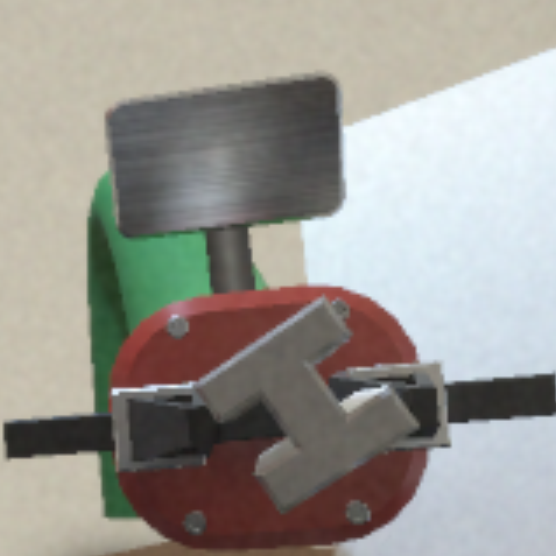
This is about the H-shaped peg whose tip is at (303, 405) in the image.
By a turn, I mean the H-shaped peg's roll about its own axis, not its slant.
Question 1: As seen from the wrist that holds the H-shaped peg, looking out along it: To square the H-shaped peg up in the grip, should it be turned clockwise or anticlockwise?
Anticlockwise
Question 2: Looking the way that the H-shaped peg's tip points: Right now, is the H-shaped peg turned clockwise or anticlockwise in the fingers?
Clockwise
